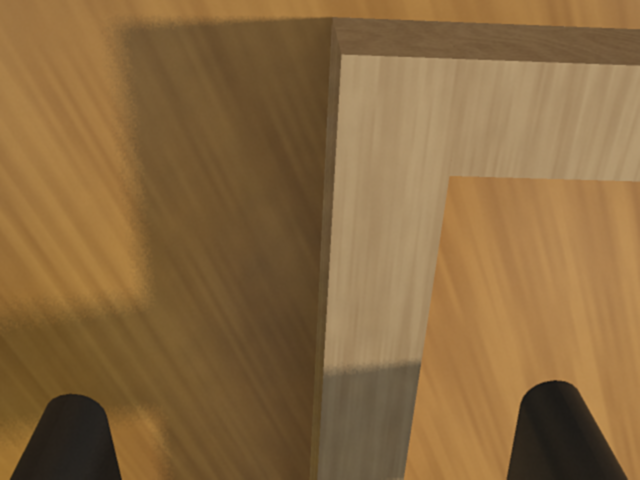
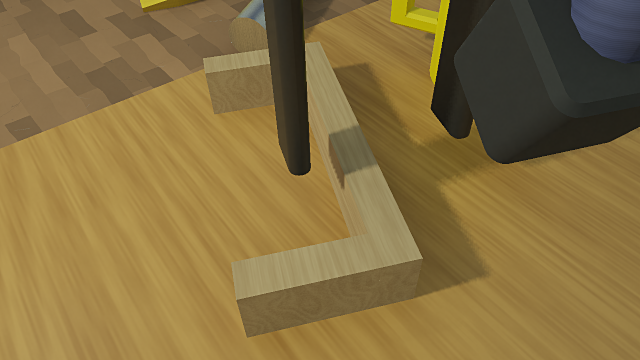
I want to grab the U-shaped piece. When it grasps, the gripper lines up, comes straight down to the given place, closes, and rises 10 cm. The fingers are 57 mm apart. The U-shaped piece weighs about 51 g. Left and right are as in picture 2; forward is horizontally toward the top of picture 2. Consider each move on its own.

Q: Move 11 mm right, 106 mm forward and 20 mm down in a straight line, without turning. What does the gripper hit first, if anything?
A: The U-shaped piece

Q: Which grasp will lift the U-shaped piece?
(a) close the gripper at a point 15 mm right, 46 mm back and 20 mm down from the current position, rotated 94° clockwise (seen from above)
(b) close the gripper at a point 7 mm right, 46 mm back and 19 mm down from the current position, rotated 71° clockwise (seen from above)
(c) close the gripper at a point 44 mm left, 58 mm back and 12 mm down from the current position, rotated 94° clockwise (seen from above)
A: (c)

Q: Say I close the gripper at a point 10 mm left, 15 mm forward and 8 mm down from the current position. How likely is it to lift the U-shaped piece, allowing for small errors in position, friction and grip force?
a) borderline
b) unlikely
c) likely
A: a
